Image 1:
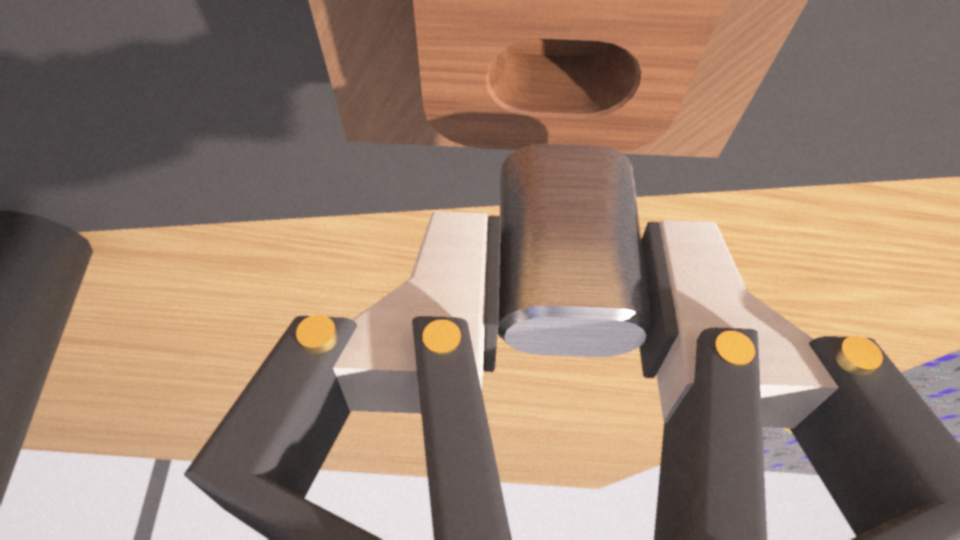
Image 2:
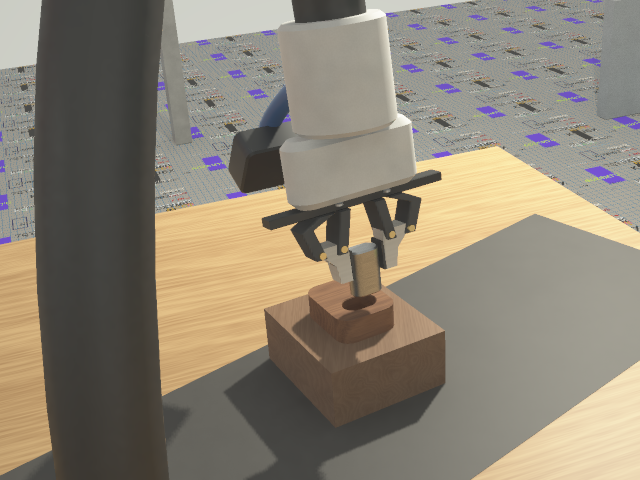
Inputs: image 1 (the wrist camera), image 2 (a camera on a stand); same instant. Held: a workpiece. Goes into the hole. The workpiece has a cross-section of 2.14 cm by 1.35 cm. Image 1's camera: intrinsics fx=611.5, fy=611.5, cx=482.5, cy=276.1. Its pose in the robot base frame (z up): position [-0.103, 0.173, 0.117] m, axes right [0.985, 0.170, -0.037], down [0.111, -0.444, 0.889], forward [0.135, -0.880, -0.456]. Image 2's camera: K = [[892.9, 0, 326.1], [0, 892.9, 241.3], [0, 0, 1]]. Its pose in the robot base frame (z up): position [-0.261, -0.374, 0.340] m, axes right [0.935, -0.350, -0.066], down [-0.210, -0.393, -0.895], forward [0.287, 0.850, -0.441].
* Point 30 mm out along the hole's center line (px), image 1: (567, 243)
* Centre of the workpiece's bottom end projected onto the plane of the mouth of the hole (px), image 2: (367, 306)
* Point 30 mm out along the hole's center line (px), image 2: (356, 261)
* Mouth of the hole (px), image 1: (562, 81)
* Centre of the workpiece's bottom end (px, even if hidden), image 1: (565, 169)
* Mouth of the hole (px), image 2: (358, 302)
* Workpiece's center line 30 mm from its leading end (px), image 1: (574, 332)
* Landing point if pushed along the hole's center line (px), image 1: (563, 116)
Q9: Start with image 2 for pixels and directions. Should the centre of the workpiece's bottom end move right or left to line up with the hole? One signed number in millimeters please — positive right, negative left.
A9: -5.2
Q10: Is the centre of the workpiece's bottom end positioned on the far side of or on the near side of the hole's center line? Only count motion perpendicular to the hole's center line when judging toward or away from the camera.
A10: Near side
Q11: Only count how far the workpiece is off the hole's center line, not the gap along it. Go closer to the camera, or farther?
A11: Farther.
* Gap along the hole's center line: 11.2 mm
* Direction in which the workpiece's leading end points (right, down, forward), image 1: [0.03, -0.84, 0.54]
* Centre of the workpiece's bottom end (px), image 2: (366, 291)
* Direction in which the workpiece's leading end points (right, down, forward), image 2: [0.11, 0.93, 0.36]
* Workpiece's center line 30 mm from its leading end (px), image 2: (361, 248)
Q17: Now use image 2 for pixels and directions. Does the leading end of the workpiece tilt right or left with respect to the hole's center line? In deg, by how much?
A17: Right, 3°
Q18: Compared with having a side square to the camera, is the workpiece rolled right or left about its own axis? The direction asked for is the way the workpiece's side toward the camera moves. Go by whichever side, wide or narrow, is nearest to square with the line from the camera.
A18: Right
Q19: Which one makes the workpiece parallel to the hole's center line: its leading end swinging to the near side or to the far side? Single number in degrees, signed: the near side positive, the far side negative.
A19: -5
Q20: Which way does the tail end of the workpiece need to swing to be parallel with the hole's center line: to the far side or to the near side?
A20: Near side
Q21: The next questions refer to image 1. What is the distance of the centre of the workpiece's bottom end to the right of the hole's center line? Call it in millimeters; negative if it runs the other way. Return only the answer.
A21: 0.1
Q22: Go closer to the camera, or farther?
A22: Closer.
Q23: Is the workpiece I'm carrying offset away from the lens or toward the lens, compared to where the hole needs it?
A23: It's offset away from the lens.
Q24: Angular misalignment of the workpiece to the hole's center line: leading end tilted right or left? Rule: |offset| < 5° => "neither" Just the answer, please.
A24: neither
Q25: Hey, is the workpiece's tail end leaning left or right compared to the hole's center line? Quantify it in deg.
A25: Right, 1°
